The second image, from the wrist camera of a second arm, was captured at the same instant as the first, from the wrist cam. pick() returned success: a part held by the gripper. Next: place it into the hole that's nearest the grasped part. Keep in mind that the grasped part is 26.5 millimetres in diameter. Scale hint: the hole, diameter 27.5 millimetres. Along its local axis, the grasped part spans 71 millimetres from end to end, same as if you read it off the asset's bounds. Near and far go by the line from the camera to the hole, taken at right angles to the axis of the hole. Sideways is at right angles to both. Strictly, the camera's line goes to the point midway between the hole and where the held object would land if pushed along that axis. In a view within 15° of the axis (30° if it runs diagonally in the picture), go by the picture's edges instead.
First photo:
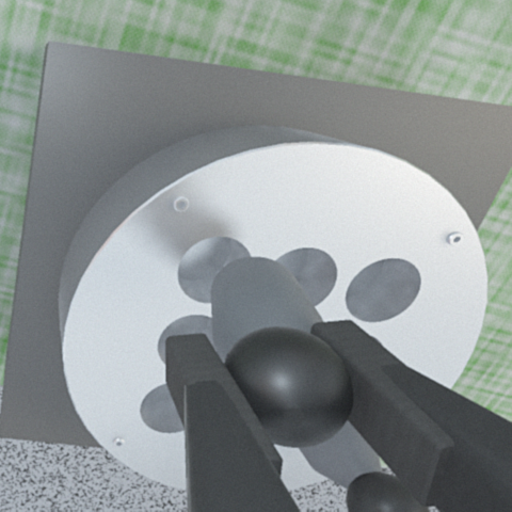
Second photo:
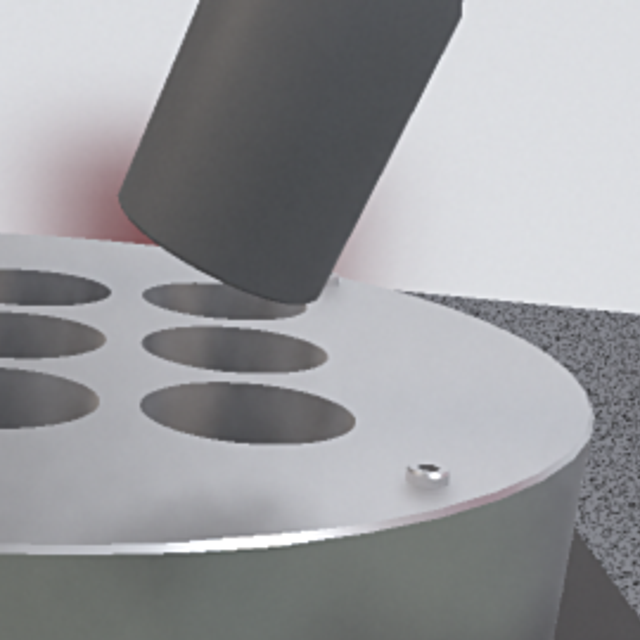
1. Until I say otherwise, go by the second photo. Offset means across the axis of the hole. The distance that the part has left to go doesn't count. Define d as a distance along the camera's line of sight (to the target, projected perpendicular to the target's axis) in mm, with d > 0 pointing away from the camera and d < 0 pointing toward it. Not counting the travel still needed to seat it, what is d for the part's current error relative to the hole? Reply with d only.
-1.9
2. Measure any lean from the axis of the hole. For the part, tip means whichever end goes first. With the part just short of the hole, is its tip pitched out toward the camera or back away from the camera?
Back away from the camera
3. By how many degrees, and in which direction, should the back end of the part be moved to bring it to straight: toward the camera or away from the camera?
5.4°, away from the camera
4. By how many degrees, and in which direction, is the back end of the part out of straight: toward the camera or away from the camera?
5.4°, toward the camera
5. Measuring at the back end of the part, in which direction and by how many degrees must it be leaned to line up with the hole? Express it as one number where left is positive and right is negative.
+21.4°
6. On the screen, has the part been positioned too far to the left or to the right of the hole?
It has been positioned too far to the left.
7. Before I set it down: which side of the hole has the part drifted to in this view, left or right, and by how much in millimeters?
Left, 5.0 millimeters
